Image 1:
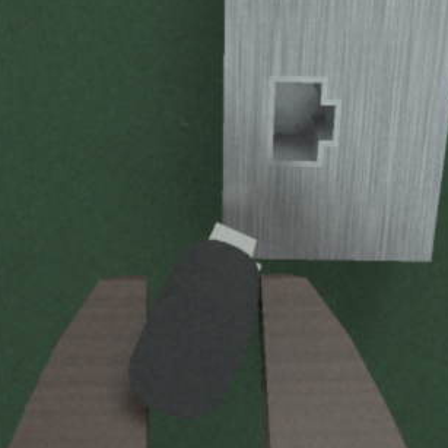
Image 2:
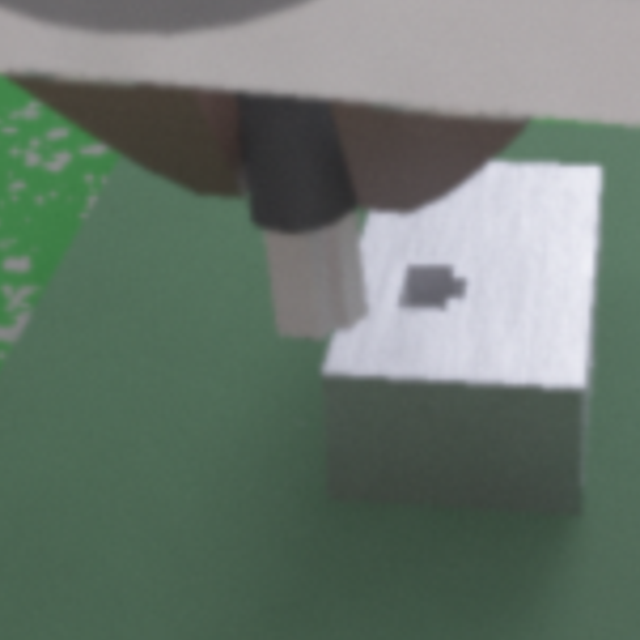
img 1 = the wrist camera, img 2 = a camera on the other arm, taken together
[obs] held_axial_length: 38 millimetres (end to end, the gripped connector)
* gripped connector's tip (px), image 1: [222, 264]
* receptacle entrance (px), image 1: [296, 122]
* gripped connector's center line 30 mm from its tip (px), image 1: [195, 333]
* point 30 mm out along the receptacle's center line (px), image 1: [312, 188]
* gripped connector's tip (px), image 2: [323, 319]
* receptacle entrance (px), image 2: [426, 286]
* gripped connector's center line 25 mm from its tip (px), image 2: [300, 136]
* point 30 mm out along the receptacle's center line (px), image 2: [422, 92]
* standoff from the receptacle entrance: 7 mm
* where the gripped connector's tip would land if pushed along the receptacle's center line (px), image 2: [325, 364]
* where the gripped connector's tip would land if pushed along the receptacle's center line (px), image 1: [222, 246]

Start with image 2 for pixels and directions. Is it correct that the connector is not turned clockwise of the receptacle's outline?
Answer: No

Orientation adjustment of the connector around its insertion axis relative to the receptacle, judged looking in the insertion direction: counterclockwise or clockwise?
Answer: counterclockwise

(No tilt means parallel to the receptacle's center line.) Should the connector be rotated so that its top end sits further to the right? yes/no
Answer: yes

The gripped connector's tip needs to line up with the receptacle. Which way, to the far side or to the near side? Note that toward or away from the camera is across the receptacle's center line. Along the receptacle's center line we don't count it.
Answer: far side

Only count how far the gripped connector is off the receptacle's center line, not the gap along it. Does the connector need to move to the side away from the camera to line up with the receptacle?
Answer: Yes

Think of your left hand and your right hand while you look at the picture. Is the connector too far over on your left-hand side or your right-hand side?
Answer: It's too far over on the left-hand side.

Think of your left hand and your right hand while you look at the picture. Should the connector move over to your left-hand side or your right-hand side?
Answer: It should move over to the right-hand side.

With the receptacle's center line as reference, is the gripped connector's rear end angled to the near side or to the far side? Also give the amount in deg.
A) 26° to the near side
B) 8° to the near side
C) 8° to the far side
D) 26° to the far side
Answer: C

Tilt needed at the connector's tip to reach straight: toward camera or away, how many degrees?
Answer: Away, 8°

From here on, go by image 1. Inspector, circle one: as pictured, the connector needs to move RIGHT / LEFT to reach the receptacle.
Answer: Right

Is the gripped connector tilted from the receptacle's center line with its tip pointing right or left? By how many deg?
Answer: right, 5°

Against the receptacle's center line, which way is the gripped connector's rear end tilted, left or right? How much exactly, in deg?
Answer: left, 5°
